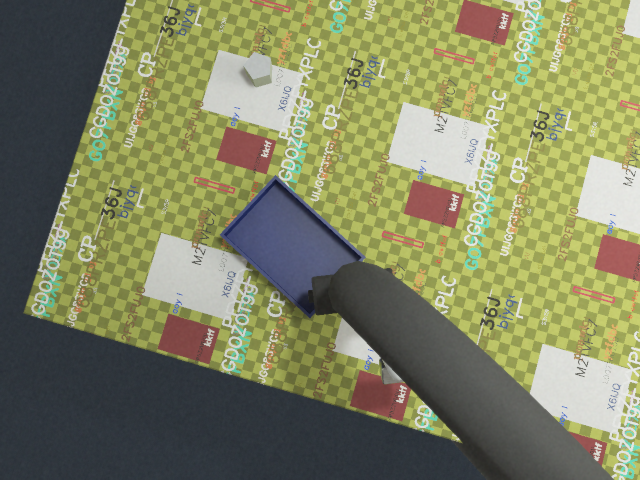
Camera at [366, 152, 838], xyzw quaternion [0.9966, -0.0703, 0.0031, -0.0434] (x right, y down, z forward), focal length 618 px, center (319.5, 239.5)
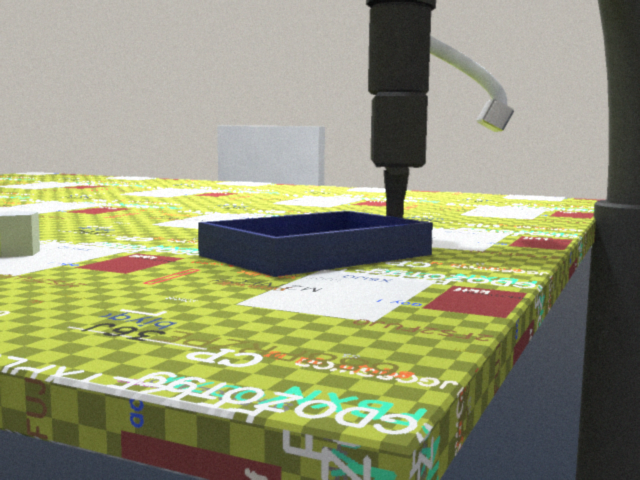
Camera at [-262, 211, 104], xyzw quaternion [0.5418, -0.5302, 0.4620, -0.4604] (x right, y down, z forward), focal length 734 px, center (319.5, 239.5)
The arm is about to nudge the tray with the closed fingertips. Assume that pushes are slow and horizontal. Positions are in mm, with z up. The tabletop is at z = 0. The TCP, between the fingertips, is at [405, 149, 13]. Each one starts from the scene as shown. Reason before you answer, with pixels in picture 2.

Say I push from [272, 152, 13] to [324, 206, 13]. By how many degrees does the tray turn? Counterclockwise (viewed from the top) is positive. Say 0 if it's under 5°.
Center of mass: [316, 245]
Path: [407, 255] to [333, 243]
Looking along the push, its line passes 2 mm left of the center of mass.
That leaves almost no lever to turn it.
Answer: 0

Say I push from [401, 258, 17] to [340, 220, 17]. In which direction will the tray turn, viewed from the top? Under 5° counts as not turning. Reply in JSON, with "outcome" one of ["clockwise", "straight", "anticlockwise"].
Center of mass: [316, 245]
Path: [276, 225] to [316, 235]
The line of the push goes through the center of mass.
That leaves almost no lever to turn it.
Answer: {"outcome": "straight"}

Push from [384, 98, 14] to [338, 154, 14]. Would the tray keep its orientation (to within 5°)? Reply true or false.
Center of mass: [316, 245]
Path: [454, 233] to [395, 240]
Looking along the push, its line passes 42 mm left of the center of mass.
Pushing on the left turns it clockwise.
Answer: false
